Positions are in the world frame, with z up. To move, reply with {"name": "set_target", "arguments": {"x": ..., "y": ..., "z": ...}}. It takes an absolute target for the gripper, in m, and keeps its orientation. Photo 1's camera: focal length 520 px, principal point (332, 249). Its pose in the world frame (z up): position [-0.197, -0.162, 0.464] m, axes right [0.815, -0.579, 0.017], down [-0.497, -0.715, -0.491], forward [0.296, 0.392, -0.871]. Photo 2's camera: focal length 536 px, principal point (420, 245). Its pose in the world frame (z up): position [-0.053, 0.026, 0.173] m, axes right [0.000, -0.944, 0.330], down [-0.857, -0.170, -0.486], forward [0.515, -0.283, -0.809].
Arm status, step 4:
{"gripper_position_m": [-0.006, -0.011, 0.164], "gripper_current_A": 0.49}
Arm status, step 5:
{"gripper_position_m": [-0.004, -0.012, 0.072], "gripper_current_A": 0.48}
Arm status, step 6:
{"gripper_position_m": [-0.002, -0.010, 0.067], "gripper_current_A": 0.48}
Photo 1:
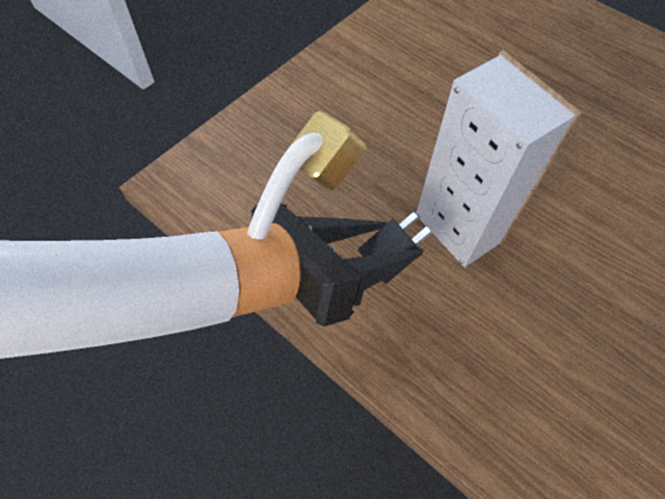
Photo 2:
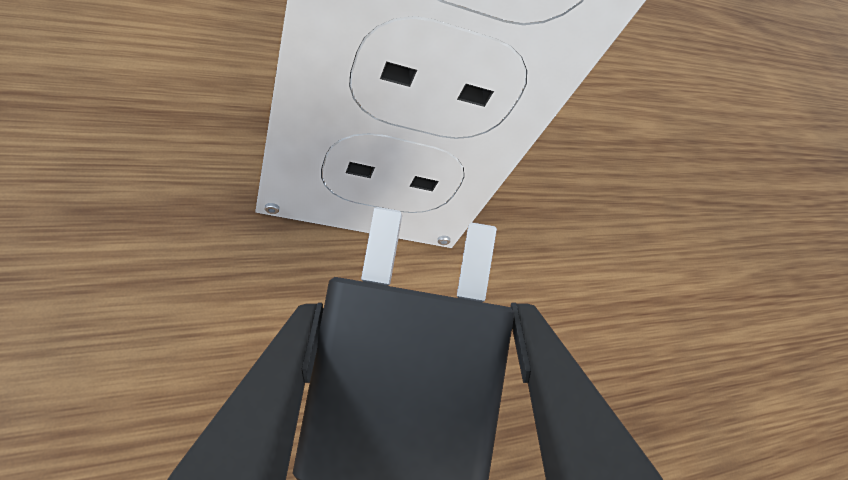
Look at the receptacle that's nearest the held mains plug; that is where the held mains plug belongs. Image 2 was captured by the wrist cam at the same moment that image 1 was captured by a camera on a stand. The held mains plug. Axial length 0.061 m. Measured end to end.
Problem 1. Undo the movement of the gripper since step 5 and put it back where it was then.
{"name": "set_target", "arguments": {"x": -0.004, "y": -0.012, "z": 0.072}}
